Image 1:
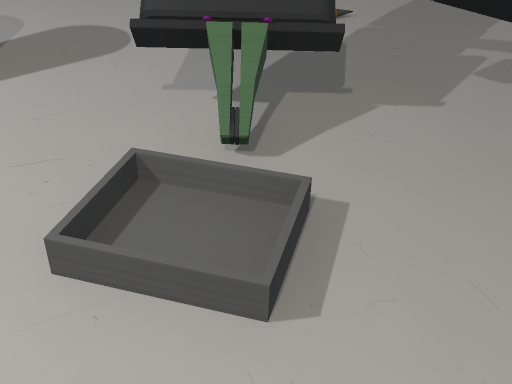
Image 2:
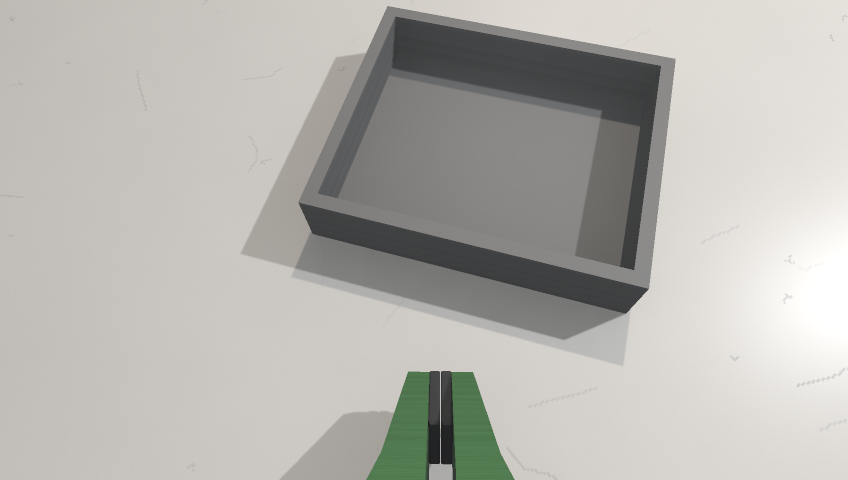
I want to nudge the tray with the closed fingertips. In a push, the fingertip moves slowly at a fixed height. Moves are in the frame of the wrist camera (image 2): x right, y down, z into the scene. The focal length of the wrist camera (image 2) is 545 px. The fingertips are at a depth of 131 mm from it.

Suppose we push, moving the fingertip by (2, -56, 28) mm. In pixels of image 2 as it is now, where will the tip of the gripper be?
(444, 170)

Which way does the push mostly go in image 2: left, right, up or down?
up

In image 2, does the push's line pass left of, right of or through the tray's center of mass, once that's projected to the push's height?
Left of it

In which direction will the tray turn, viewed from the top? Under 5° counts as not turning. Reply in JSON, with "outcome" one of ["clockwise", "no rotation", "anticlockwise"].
{"outcome": "clockwise"}
